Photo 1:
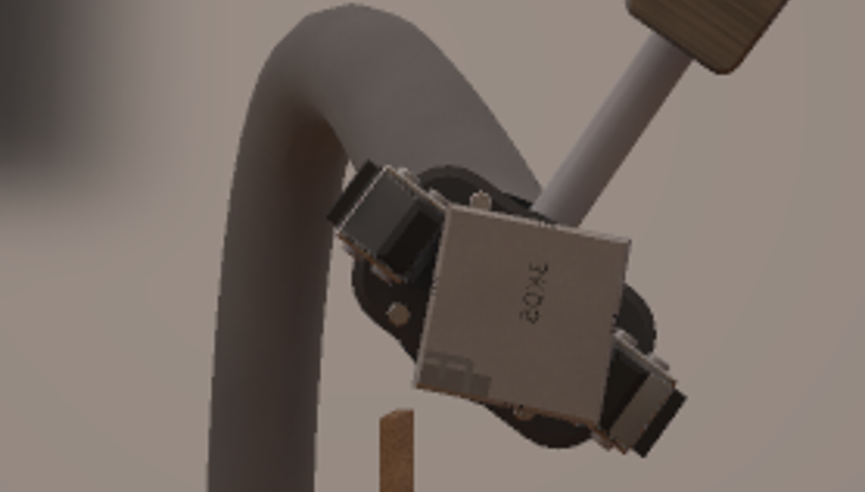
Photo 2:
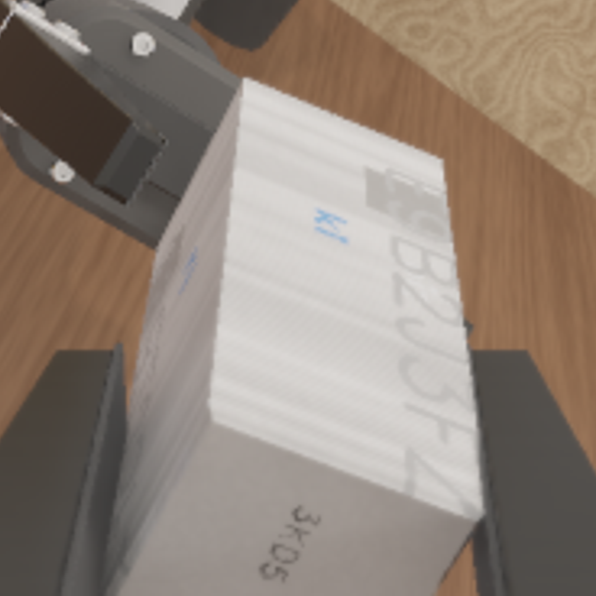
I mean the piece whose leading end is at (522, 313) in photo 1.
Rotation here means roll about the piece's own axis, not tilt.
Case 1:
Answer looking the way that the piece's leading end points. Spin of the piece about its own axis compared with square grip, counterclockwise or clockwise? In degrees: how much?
25 deg clockwise

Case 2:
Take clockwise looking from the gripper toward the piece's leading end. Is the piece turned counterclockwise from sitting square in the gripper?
No

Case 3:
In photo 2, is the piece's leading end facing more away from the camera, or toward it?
Away
